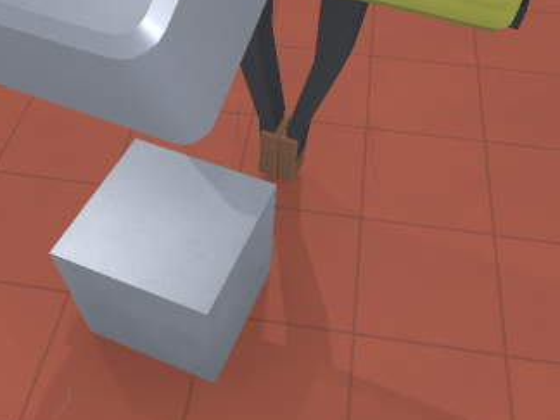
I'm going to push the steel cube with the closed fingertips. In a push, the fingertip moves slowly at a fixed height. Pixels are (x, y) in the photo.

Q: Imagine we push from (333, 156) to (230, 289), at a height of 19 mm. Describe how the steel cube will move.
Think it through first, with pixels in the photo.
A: In the photo, it goes mostly down.
The center of mass is at (176, 263). Projected to the push's height, it's at (177, 272).
The push's line passes right of the center of mass.
Pushing down, right of the center of mass, turns it clockwise.
Answer: It slides, and turns clockwise by about 30° (seen from above).
